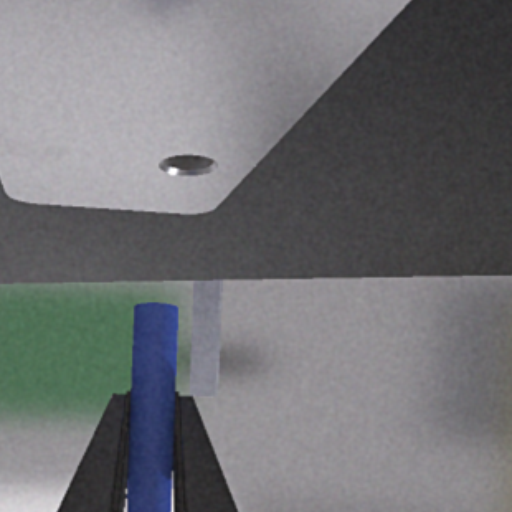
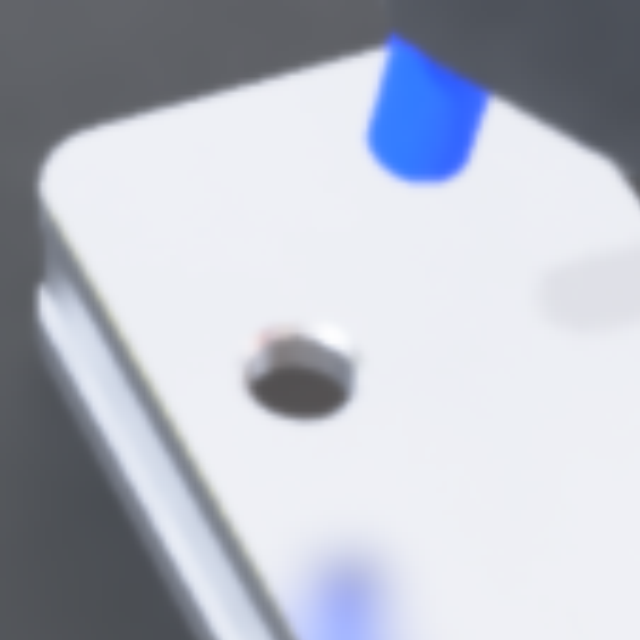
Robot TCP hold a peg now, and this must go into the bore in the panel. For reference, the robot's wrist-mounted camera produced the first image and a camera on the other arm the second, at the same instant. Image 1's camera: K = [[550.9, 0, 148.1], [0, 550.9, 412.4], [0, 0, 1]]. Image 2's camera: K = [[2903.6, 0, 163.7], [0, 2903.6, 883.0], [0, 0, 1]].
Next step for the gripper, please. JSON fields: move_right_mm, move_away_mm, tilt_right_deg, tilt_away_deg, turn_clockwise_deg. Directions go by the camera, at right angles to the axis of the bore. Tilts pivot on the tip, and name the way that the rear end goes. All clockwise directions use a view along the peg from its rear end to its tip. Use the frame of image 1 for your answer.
{"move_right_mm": 6.0, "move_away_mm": 5.1, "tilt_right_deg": 0, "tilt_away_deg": 7, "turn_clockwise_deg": 0}
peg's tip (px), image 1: (156, 307)
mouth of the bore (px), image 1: (188, 165)
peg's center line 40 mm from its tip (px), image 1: (149, 489)
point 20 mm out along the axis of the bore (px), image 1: (185, 256)
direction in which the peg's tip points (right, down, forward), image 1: [0.04, -1.00, 0.03]
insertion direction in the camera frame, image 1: [0.03, -1.00, -0.09]
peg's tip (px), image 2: (419, 142)
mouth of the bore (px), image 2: (301, 371)
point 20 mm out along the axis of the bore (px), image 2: (320, 227)
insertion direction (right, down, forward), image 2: [-0.05, 0.53, 0.85]
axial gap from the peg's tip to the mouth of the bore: 32.1 mm
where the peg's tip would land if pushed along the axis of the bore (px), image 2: (380, 380)
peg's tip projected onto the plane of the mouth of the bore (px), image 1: (161, 156)
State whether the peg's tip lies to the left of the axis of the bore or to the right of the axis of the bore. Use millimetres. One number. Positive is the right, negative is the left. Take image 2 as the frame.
7.9
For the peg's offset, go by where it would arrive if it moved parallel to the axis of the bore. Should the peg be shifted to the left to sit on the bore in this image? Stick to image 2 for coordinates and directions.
Yes
